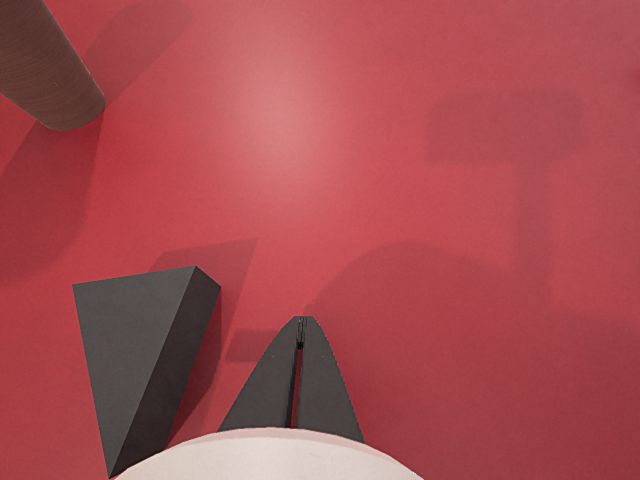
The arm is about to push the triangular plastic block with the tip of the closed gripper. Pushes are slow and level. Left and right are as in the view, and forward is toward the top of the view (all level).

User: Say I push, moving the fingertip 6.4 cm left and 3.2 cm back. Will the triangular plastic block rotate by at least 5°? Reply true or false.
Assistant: true

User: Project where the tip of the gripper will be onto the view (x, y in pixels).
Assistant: [157, 393]

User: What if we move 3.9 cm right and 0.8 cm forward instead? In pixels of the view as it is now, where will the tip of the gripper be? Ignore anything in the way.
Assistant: [382, 302]

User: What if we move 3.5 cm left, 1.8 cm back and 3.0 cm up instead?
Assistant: [201, 356]

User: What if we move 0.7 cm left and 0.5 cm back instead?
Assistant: [288, 330]
